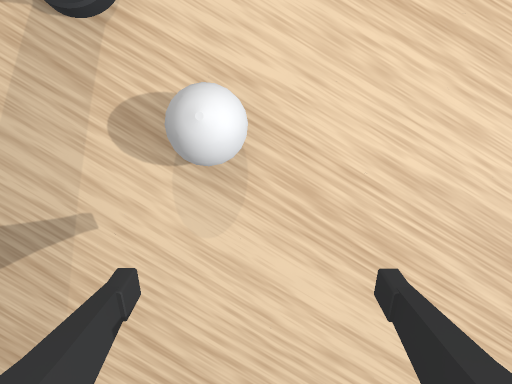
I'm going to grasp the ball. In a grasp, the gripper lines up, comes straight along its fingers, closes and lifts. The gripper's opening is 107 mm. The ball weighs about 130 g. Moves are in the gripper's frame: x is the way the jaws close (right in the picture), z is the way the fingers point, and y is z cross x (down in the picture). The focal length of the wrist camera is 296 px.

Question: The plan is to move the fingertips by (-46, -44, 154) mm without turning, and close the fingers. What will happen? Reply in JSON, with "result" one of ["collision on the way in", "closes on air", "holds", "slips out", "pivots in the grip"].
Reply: {"result": "holds"}

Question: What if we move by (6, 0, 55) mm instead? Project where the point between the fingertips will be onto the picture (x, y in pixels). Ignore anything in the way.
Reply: (266, 224)

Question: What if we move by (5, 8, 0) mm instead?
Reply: (268, 296)

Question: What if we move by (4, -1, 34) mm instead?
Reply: (264, 241)

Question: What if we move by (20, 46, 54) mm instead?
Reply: (286, 285)

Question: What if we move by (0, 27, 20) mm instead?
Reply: (257, 297)

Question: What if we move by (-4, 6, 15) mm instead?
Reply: (250, 271)

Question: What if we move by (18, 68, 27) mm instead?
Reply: (286, 342)
